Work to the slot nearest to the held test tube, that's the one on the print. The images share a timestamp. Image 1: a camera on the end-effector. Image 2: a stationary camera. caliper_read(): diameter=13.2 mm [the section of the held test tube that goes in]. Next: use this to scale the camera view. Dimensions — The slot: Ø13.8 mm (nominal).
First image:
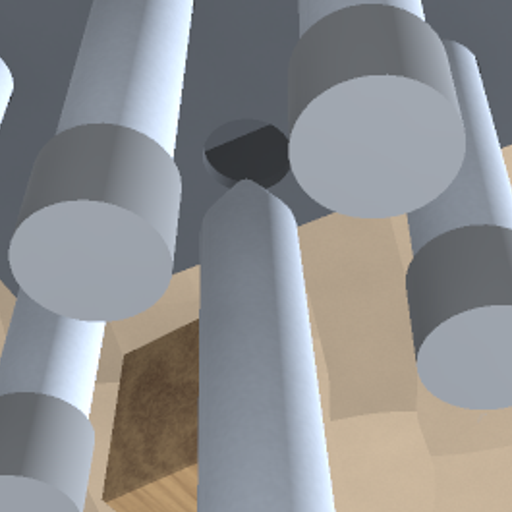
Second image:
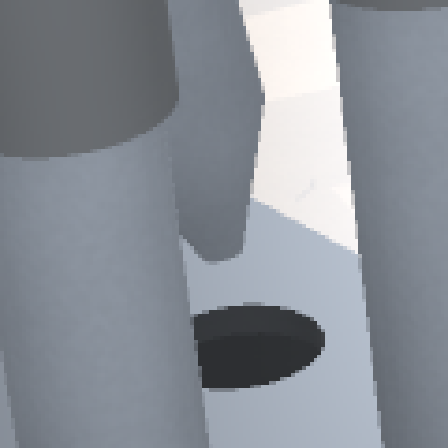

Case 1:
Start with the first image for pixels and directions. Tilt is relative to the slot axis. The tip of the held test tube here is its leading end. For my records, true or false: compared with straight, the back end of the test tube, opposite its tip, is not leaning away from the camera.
True
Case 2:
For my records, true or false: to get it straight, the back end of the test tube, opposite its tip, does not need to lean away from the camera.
False
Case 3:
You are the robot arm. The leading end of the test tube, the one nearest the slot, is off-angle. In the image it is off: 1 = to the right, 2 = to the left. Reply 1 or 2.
2
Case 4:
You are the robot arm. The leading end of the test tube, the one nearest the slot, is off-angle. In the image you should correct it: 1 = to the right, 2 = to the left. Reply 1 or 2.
1
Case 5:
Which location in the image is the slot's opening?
(247, 156)
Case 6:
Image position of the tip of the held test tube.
(246, 188)
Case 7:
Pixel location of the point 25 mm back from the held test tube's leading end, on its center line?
(252, 287)
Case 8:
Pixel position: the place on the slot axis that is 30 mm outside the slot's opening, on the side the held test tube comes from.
(242, 291)
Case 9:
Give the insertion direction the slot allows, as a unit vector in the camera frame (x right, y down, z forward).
[0.00, -0.61, 0.79]
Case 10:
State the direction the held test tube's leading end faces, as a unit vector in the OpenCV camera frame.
[-0.05, -0.50, 0.87]
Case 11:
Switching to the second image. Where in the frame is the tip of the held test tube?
(222, 252)
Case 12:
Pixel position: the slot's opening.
(238, 346)
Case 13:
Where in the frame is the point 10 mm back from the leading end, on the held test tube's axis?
(187, 137)
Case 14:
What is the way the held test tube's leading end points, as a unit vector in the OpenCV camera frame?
[0.19, 0.81, 0.55]
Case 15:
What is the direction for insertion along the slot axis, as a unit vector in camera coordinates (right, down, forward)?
[0.04, 0.82, 0.57]
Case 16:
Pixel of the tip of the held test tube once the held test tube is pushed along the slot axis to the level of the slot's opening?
(235, 347)
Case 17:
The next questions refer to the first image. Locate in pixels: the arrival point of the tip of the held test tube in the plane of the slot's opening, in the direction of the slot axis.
(247, 155)
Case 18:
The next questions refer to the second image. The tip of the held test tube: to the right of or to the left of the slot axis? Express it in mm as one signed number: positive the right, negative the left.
-0.2
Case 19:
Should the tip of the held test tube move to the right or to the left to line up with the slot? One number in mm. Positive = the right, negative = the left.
0.2
